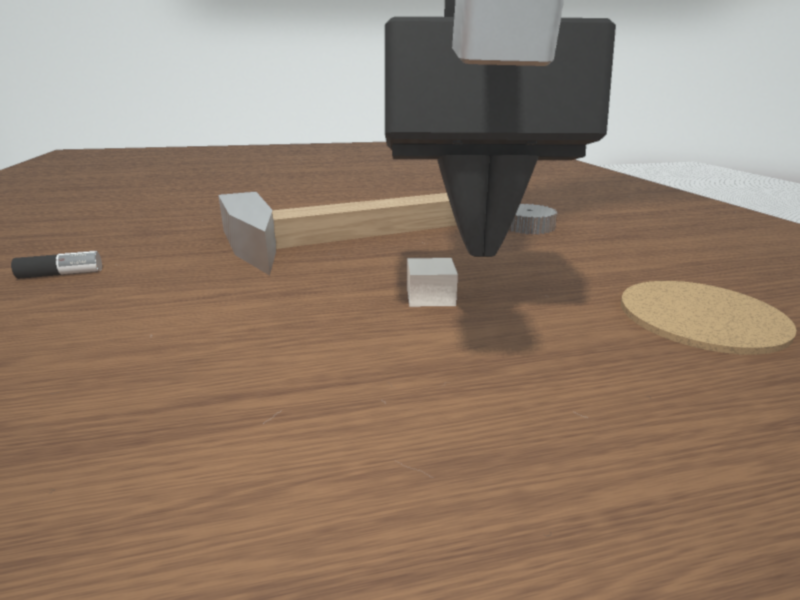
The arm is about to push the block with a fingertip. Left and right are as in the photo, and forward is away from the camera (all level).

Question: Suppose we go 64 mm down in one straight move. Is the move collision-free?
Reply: No
